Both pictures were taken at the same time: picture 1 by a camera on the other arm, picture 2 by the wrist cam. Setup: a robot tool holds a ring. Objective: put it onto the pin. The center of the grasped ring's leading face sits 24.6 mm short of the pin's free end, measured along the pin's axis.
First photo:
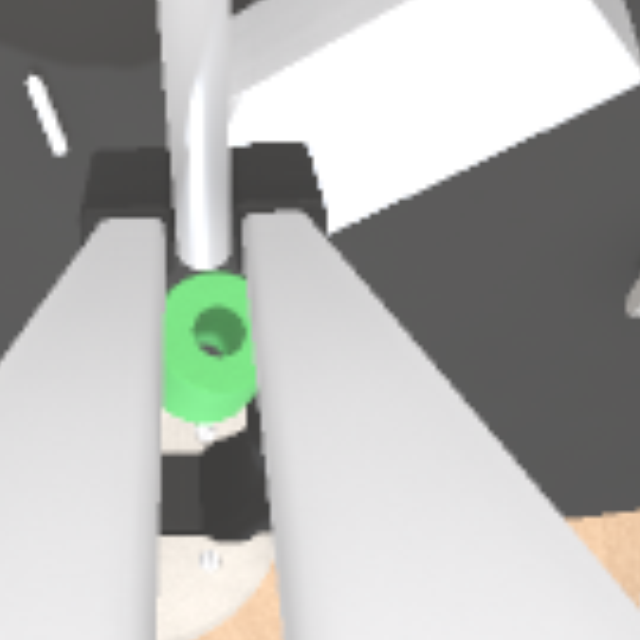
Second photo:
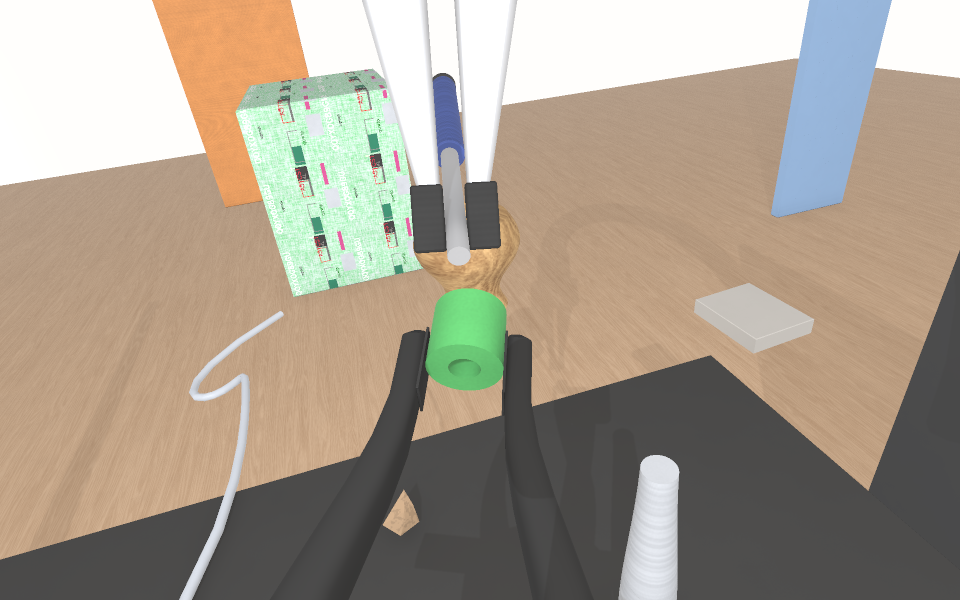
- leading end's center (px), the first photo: [219, 331]
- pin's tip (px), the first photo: [204, 246]
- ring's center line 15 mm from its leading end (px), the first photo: [204, 362]
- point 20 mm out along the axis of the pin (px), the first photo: [207, 316]
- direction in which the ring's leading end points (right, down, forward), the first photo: [0.12, -0.42, -0.90]
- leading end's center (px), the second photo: [470, 312]
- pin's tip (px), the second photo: [458, 256]
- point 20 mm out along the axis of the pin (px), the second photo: [463, 301]
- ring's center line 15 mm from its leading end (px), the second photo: [465, 360]
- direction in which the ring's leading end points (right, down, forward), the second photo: [0.06, -0.73, 0.68]
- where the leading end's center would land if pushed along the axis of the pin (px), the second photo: [464, 255]
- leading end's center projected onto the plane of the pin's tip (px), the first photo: [217, 247]

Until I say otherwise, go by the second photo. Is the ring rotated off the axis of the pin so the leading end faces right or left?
right

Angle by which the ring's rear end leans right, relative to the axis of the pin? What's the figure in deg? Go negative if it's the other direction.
-9

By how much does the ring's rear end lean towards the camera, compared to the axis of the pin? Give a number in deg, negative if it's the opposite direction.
-7

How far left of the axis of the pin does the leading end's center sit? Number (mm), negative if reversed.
-1.7

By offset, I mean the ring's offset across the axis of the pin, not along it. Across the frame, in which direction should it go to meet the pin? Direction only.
left
